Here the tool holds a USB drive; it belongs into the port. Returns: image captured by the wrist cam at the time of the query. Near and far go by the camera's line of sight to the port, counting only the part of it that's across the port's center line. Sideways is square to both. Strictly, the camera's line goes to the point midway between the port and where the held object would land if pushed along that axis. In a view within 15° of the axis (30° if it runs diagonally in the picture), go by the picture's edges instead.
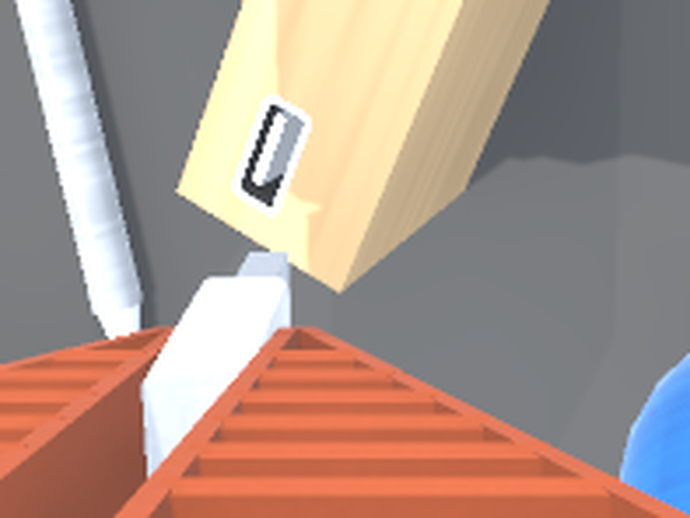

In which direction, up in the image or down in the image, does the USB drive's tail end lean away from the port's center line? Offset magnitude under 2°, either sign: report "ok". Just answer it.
down
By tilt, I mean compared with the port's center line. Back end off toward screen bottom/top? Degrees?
Toward screen bottom, 12°
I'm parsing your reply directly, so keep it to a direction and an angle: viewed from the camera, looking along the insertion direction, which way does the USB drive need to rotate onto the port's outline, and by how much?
clockwise 24°
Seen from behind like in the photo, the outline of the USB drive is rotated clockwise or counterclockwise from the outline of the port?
counterclockwise
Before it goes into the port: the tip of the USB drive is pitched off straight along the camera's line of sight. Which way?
Away from the lens
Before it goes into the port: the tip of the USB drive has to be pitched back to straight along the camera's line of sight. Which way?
Toward the lens
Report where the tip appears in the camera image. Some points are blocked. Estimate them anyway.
[271, 300]
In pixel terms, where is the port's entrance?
[271, 155]
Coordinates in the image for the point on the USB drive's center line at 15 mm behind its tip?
[242, 362]
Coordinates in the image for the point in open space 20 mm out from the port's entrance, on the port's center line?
[168, 209]
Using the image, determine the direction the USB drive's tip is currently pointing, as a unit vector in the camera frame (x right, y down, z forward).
[0.00, -0.19, 0.98]
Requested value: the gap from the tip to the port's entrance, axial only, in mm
8 mm
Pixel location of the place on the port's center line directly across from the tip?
[234, 174]
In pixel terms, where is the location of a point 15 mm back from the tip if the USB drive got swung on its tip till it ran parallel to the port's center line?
[192, 358]
